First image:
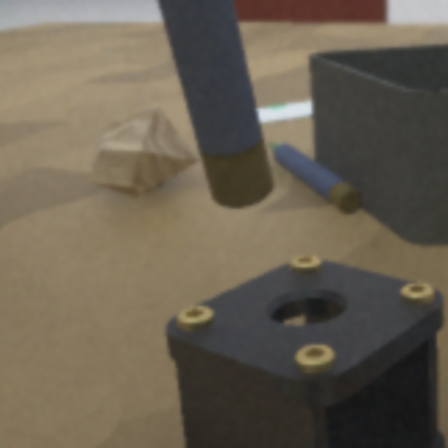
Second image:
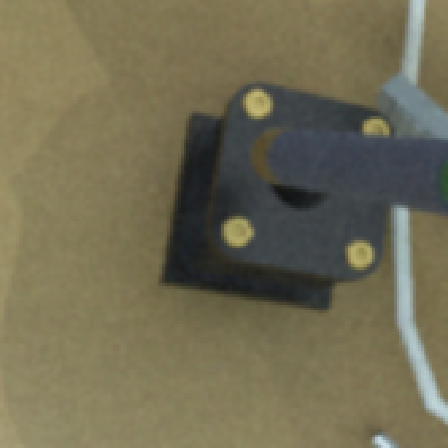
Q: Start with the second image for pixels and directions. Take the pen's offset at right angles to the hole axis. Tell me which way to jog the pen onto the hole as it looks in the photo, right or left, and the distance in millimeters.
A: Right, 11 millimeters
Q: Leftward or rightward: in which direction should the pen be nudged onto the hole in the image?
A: Rightward
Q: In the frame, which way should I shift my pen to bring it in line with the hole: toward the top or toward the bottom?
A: top
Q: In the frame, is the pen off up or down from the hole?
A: down
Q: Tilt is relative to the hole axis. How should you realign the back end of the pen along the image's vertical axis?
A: Tilt it up
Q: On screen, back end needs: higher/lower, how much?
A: Higher, 15°
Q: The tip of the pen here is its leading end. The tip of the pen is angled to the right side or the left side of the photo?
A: It is angled to the left side.
